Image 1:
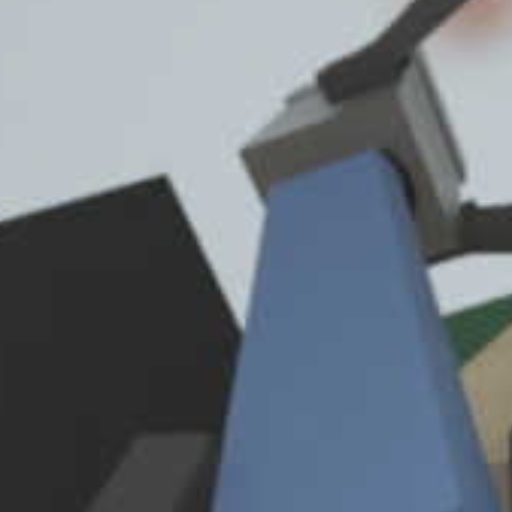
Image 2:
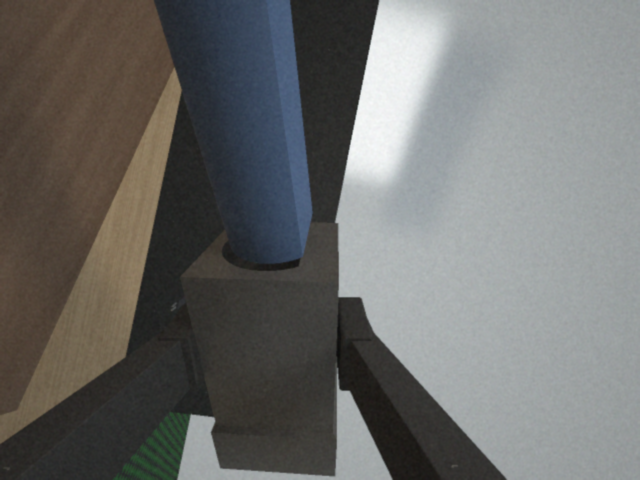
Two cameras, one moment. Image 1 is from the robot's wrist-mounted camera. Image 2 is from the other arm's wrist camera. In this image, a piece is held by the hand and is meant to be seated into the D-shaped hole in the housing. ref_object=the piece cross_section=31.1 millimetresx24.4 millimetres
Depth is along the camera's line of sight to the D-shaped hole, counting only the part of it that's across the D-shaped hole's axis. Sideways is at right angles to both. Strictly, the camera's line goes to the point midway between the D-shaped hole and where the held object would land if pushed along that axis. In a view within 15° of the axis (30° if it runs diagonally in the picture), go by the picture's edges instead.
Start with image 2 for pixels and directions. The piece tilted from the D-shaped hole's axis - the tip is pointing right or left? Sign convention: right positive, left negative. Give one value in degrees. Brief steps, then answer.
Tip at (280, 232)
50 mm back along its center line: (243, 37)
If it were straight, that would be at (269, 41)
The difference has a component of 24.2 px left
At about 4.48 px/mm, that's 24.2 / 4.48 = 5.4 mm
Its tail end leans asin(5.4 / 50) = 6° that way, so its tip points right
Answer: +6
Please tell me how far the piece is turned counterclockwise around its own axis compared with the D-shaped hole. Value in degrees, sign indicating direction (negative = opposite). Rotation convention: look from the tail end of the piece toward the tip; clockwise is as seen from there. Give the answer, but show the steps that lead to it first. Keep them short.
Across its tip, its midline runs from (243, 233) to (318, 231)
Matched to the D-shaped hole, that would run from (242, 234) to (318, 231)
So it's rolled about 2° clockwise
Answer: -2
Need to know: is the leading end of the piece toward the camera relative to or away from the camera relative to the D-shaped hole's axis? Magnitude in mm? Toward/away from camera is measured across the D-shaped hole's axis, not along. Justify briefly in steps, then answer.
Image 2: tip at (280, 232), D-shaped hole at (274, 244)
Image 1: tip at (336, 202), D-shaped hole at (350, 200)
Let g be the gap along the axis, d the offset away from image 2's camera, and s the offset to the right in image 2
s ≈ 2.0 mm
In image 2 it looks 3.6 mm out along the axis: 0.9 g + 0.43 d - 0.01 s = 3.6
In image 1 it looks 1.6 mm out along the axis: 0.32 g + 0.8 d - 0.5 s = 1.6
Solving: g = 3.1 mm, d = 2.0 mm
Answer: Away, 2.0 mm
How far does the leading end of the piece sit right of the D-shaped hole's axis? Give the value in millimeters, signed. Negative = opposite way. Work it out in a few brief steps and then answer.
Tip at (280, 232), D-shaped hole at (274, 244)
Gap along the axis ≈ 3.0 mm
Pushed straight in, it lands at (280, 241)
Its miss has a component of 6.3 px right
Scale that way ≈ 3.2 px/mm
Offset = 6.3 / 3.2 = 2.0 mm
Answer: +2.0
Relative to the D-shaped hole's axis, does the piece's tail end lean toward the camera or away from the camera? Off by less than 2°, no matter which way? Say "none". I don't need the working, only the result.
Toward
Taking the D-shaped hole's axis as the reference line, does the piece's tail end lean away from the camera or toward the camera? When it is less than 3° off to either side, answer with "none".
Toward
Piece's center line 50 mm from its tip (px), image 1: (342, 289)
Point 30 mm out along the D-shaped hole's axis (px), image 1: (330, 244)
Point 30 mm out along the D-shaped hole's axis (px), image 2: (267, 143)
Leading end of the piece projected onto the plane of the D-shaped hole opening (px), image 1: (338, 198)
